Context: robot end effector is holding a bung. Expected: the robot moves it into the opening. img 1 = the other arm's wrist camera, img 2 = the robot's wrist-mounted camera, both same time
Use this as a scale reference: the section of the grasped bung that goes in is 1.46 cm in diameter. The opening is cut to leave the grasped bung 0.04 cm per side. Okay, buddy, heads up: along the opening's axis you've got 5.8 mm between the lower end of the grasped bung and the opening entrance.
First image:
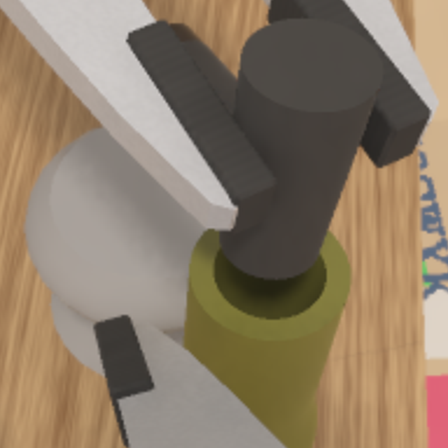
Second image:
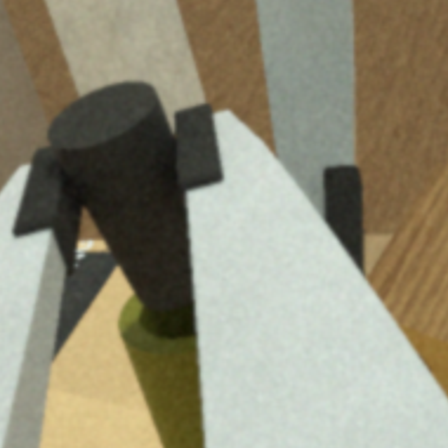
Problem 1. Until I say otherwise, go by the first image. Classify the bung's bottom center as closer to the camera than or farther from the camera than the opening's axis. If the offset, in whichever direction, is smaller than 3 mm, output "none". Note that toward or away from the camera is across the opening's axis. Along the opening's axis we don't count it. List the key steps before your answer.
The first image: bottom at [269, 240], opening at [269, 271]
The second image: bottom at [179, 277], opening at [189, 305]
Let g be the gap along the axis, d the offset away from the first image's camera, and s the offset to the right in the first image
s ≈ -0.8 mm
In the first image it looks 4.0 mm out along the axis: 0.57 g + 0.82 d = 4.0
In the second image it looks 4.1 mm out along the axis: 0.83 g - 0.38 d + 0.42 s = 4.1
Solving: g = 5.7 mm, d = 0.9 mm
Answer: none

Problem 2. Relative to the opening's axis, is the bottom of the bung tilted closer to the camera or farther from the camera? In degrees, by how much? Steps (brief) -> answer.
Bottom at [269, 240]
20 mm back along its center line: [296, 125]
If it were straight, that would be at [289, 137]
The difference has a component of 13.8 px farther from the camera
At about 6.62 px/mm, that's 13.8 / 6.62 = 2.1 mm
Its upper end leans asin(2.1 / 20) = 6° that way, so its bottom points closer to the camera
Answer: closer, 6°

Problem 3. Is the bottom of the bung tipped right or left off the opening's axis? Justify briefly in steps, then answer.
Bottom at [269, 240]
20 mm back along its center line: [296, 125]
If it were straight, that would be at [289, 137]
The difference has a component of 5.2 px right
At about 8.76 px/mm, that's 5.2 / 8.76 = 0.6 mm
Its upper end leans asin(0.6 / 20) = 2° that way, so its bottom points left
Answer: left

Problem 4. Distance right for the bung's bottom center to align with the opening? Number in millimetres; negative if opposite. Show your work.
Bottom at [269, 240], opening at [269, 271]
Gap along the axis ≈ 5.8 mm
Pushed straight in, it lands at [264, 265]
Its miss has a component of 6.1 px left
Scale that way ≈ 7.41 px/mm
Offset = 6.1 / 7.41 = 0.8 mm
Answer: 0.8
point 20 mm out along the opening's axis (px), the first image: [288, 177]
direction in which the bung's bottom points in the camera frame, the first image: [-0.02, 0.56, 0.83]
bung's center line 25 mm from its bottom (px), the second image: [113, 138]
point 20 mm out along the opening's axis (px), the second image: [151, 191]
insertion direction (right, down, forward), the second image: [0.25, 0.86, 0.44]
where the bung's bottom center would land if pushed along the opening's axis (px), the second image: [189, 309]

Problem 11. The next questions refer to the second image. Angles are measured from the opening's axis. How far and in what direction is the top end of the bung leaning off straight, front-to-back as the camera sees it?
3° toward the camera

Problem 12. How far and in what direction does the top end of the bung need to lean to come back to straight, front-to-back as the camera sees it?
3° away from the camera
